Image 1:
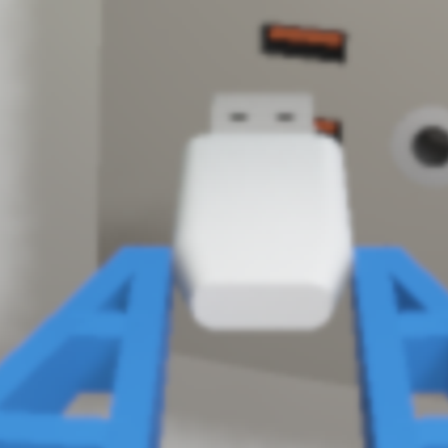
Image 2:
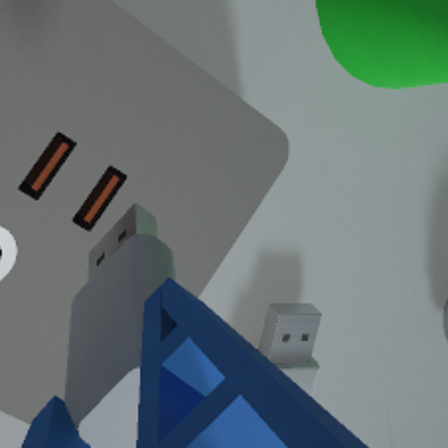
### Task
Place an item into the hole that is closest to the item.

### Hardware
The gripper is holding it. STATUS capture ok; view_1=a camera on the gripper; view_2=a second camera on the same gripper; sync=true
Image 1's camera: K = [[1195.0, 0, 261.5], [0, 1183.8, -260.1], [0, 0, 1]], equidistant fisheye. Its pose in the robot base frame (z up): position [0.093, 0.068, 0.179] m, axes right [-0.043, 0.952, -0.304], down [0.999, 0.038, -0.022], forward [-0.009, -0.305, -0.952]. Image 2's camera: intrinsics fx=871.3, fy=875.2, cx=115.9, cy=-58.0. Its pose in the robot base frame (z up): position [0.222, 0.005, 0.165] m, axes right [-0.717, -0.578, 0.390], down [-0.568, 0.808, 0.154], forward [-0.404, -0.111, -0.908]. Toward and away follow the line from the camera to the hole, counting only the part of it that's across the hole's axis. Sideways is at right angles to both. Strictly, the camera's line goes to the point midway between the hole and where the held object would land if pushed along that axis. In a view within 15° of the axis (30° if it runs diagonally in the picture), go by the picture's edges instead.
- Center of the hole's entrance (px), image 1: [303, 43]
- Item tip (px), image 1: [262, 108]
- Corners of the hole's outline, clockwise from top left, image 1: [261, 21], [348, 31], [346, 64], [259, 54]
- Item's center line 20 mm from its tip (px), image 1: [262, 203]
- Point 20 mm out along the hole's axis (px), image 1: [257, 79]
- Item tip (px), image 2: [122, 234]
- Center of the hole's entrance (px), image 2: [99, 198]
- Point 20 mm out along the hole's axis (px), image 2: [145, 250]
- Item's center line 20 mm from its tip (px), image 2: [123, 316]
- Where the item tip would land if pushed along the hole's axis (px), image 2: [82, 188]
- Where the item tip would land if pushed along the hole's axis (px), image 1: [302, 72]

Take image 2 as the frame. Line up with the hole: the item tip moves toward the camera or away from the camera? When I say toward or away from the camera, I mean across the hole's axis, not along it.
Away

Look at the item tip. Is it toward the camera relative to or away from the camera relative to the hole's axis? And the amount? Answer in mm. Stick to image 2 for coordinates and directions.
4.0 mm toward

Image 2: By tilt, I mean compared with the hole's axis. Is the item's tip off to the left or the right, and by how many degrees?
The right, 21°

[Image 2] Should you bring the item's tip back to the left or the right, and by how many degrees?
The left, 21°

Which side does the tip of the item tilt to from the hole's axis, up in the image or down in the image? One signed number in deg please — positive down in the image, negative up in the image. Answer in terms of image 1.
-15
